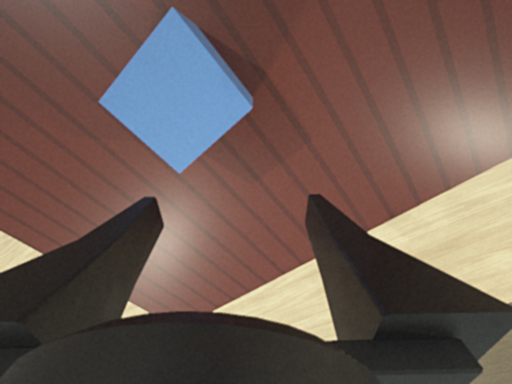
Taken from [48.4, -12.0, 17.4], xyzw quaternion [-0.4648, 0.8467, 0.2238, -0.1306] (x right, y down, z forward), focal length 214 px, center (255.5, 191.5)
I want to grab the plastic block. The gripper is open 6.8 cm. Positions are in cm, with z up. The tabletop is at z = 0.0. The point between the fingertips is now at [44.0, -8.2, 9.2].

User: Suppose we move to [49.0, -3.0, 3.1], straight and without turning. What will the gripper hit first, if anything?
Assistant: The plastic block

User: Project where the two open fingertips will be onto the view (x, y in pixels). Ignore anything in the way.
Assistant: [83, 142] and [184, 140]
